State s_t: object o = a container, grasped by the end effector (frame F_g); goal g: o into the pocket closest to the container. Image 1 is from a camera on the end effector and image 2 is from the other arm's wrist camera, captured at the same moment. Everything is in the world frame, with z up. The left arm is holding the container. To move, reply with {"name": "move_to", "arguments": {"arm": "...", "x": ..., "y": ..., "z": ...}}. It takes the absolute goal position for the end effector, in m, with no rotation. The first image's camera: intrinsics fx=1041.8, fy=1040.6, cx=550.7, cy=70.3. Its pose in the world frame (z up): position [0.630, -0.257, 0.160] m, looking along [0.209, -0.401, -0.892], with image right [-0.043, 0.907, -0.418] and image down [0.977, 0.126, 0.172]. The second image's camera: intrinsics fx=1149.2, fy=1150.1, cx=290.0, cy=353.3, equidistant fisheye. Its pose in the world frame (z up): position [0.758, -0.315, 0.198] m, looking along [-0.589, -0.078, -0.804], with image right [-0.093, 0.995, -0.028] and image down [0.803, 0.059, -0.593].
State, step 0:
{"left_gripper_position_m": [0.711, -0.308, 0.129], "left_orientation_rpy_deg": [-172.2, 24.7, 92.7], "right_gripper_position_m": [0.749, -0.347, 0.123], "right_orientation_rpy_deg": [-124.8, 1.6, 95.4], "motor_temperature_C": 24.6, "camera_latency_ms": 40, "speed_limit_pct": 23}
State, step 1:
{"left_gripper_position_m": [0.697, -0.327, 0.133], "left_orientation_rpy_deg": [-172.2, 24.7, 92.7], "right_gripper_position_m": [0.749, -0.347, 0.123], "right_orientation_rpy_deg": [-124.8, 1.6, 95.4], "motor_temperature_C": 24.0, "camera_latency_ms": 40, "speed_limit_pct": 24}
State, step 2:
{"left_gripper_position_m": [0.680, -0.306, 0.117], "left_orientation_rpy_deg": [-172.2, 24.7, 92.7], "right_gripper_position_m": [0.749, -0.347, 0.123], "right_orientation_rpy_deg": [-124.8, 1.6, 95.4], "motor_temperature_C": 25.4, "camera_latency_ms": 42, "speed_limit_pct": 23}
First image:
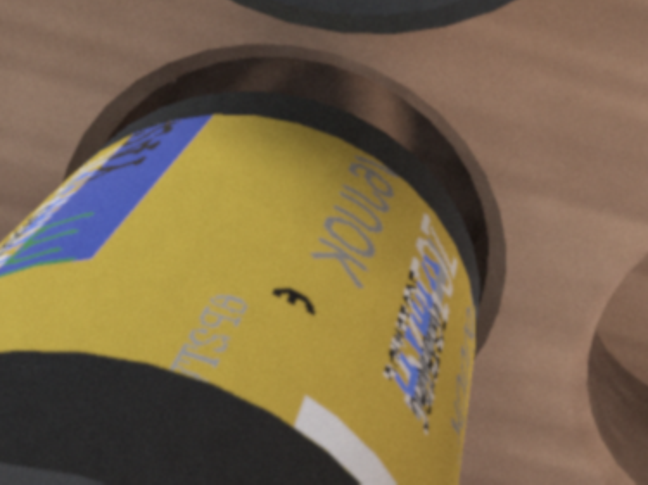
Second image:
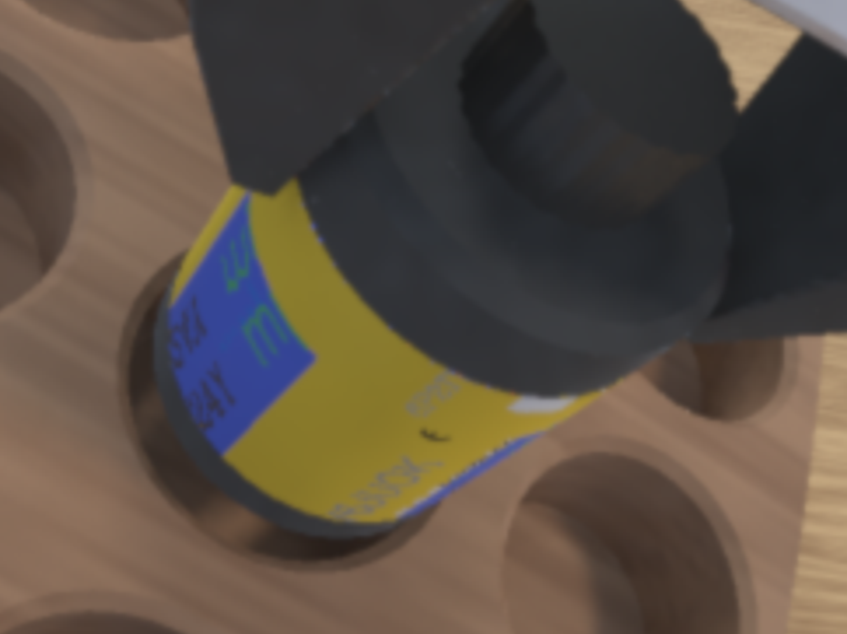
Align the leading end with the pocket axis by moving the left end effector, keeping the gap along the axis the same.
{"name": "move_to", "arguments": {"arm": "left", "x": 0.680, "y": -0.306, "z": 0.117}}
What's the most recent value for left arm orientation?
[-172.2, 24.7, 92.7]
